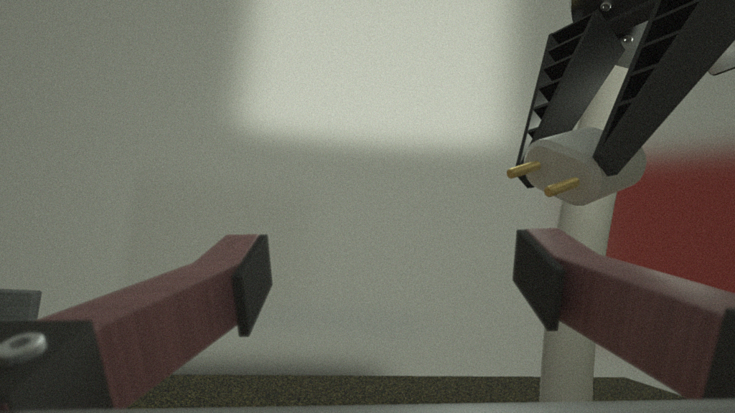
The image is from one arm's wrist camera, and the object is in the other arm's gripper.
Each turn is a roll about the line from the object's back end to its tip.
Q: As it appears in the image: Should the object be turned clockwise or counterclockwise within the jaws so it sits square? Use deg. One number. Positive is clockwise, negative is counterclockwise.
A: -31

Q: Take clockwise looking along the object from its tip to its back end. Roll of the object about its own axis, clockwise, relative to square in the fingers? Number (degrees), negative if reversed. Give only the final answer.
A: +31

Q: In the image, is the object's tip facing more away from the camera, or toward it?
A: toward
